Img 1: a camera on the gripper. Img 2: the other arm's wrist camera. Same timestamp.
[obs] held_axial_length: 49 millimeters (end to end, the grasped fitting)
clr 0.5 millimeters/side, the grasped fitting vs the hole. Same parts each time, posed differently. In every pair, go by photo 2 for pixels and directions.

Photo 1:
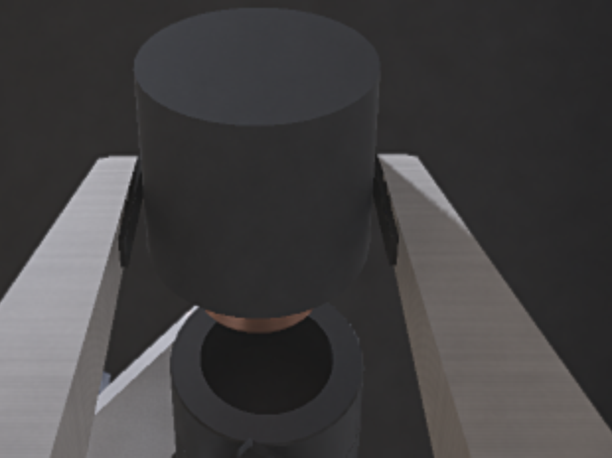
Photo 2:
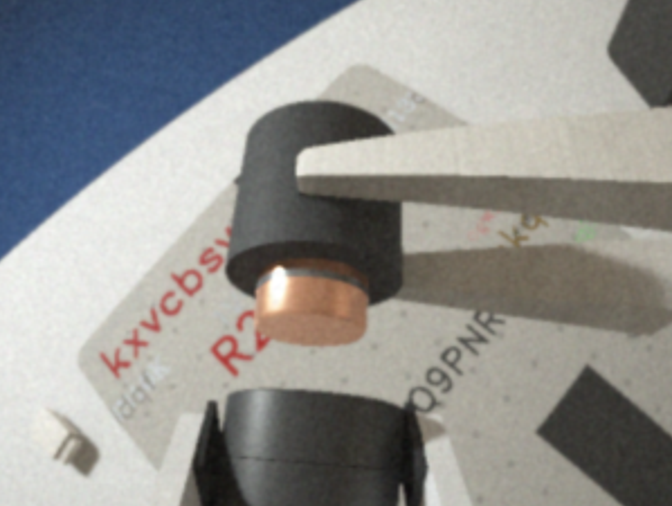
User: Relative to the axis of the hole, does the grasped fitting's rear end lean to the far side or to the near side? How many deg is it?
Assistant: 0 degrees
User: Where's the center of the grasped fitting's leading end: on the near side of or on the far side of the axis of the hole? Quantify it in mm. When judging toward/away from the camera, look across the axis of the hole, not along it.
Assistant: Near side, 1.3 mm

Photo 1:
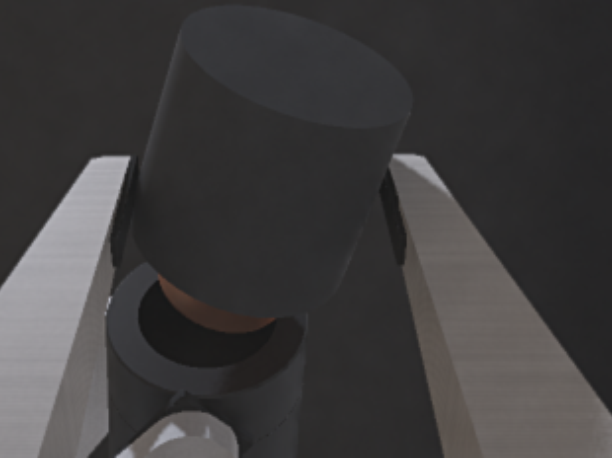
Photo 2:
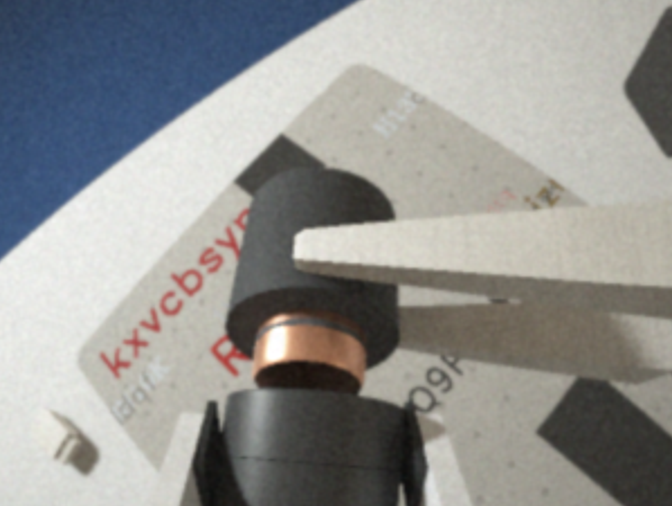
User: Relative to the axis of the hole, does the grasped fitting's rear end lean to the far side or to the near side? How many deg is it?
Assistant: Far side, 14 degrees
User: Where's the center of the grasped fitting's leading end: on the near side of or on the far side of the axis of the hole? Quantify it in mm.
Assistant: Far side, 2.4 mm

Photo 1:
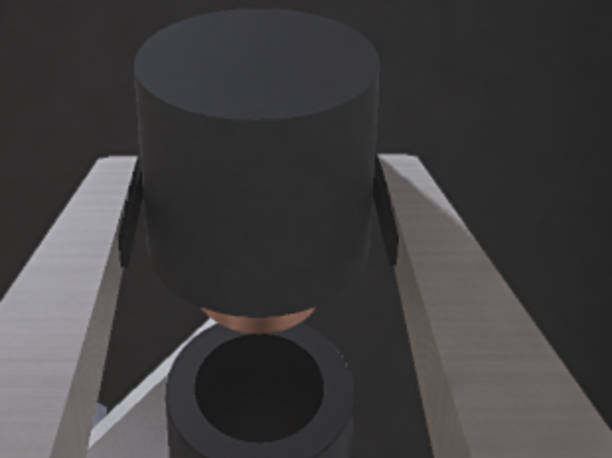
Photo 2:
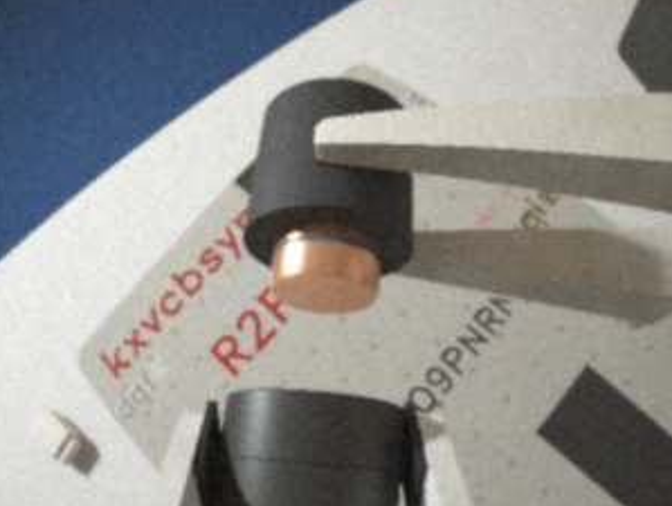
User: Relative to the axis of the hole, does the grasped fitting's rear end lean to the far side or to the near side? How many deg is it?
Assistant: 0 degrees
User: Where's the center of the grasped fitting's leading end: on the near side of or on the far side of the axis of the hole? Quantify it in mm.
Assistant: 0.0 mm

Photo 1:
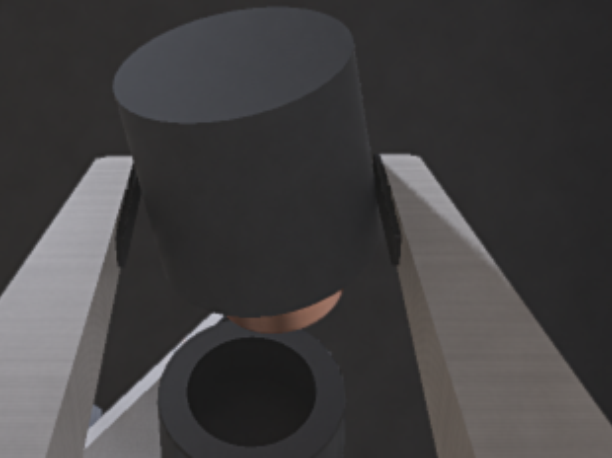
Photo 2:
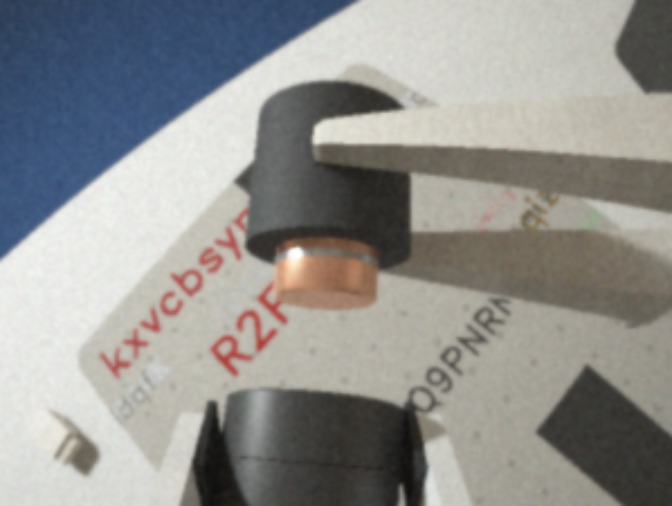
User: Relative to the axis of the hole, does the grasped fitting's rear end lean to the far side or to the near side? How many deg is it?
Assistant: Near side, 10 degrees
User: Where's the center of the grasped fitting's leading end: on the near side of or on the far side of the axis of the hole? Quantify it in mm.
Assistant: Far side, 6.0 mm

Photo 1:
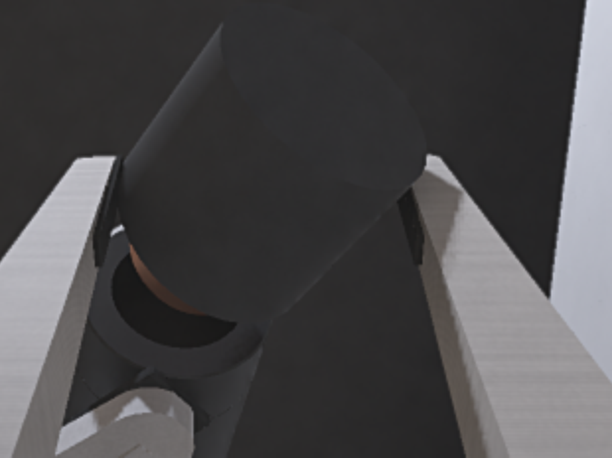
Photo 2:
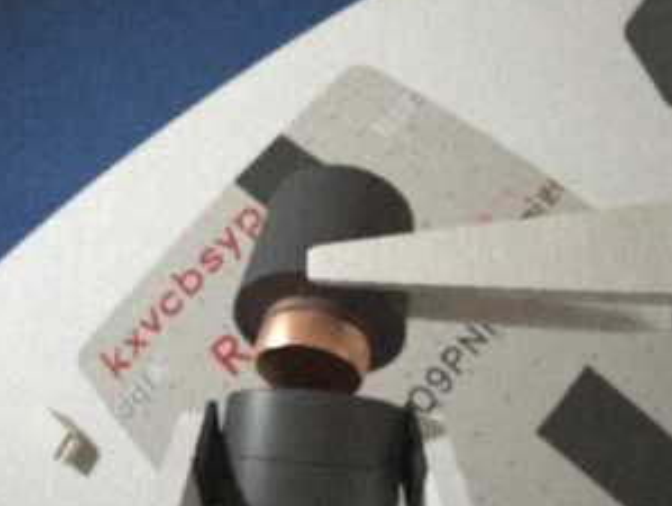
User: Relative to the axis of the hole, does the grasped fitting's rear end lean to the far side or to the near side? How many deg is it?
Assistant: Far side, 18 degrees
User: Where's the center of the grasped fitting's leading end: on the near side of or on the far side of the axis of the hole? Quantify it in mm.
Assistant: 0.0 mm

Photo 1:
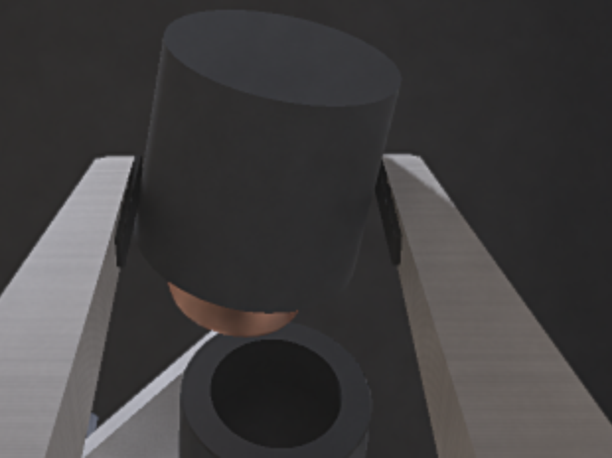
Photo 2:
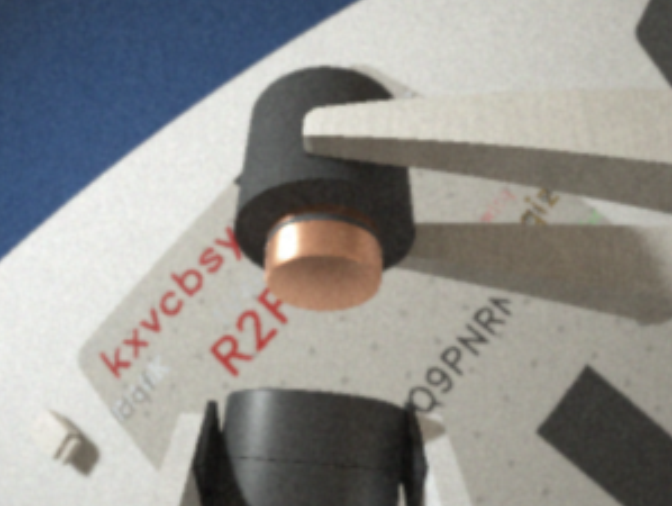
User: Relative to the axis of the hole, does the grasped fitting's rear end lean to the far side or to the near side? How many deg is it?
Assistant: Far side, 8 degrees
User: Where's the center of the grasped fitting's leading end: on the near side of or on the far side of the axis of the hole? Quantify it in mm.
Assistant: Near side, 9.5 mm
